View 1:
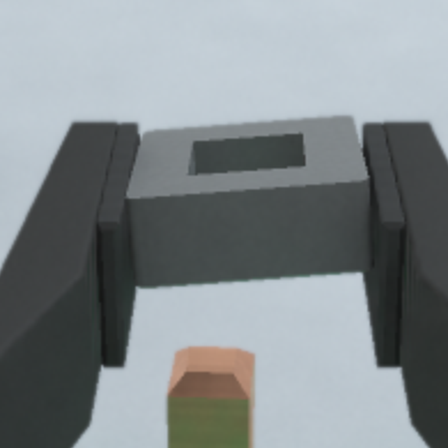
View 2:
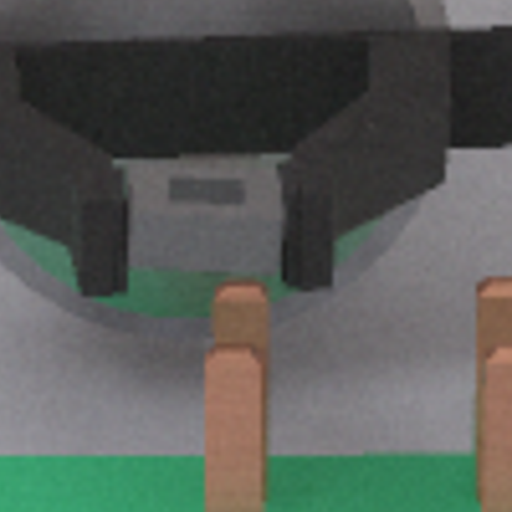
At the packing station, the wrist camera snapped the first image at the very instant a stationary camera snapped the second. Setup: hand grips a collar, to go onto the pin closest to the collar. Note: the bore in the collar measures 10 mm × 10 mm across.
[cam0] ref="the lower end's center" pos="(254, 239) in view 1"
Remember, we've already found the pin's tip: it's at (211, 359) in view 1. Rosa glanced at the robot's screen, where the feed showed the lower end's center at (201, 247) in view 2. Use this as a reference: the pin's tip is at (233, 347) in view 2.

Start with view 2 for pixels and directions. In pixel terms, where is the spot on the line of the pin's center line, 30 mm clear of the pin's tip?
(231, 126)
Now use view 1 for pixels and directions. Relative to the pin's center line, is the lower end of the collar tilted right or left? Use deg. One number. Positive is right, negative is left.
5
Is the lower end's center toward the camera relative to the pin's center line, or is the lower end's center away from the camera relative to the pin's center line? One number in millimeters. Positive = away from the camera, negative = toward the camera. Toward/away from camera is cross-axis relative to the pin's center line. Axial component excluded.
-1.9
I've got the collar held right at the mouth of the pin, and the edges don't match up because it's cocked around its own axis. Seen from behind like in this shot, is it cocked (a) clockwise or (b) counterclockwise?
b
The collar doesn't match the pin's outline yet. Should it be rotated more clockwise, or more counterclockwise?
It should be rotated more clockwise.
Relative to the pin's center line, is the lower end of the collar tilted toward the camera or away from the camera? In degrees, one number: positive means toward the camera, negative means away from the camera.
7
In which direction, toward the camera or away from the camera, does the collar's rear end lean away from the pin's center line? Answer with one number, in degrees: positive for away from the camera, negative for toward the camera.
7
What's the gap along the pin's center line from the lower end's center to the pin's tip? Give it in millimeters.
13.4 mm
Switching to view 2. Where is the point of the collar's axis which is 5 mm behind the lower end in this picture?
(204, 211)
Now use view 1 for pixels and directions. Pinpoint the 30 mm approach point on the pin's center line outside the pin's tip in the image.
(208, 56)
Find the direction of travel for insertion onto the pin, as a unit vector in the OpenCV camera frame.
[0.00, 0.94, 0.34]
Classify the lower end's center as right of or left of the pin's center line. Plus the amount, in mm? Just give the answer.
right, 4.0 mm
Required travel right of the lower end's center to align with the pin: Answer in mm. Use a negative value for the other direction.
-4.0
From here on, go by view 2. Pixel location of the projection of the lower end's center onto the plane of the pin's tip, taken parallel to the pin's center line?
(202, 344)
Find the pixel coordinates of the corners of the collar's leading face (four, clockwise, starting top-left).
(126, 218), (274, 225), (279, 277), (126, 269)
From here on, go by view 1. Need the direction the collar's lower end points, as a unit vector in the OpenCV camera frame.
[0.08, 0.97, 0.23]
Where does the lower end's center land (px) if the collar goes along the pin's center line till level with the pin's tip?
(254, 370)
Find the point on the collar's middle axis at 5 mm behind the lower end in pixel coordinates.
(249, 185)
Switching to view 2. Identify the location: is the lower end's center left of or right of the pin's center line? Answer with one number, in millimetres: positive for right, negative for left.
-4.1
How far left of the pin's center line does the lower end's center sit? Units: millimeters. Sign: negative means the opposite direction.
4.1
